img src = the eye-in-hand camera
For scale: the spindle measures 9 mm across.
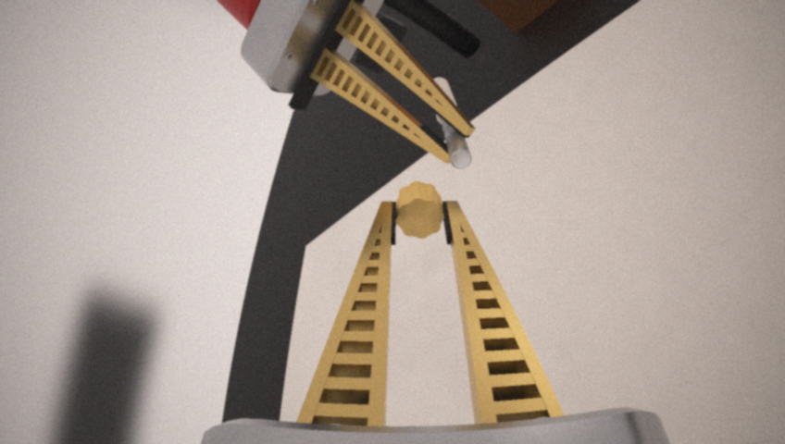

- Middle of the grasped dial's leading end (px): (418, 200)
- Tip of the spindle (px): (461, 159)
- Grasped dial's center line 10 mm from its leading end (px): (419, 213)
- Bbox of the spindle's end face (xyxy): [452, 151, 470, 168]
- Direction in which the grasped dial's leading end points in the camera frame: [0.02, -0.56, 0.83]
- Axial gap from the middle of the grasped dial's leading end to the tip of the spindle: 10 mm
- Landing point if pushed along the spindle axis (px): (418, 188)

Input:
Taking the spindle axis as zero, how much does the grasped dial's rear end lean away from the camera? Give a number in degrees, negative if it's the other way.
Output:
0

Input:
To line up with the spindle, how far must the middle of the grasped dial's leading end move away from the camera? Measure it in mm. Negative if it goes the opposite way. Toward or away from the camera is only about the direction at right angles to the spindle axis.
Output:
-10

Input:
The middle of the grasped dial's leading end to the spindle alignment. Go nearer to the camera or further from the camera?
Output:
Nearer
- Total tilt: 0°
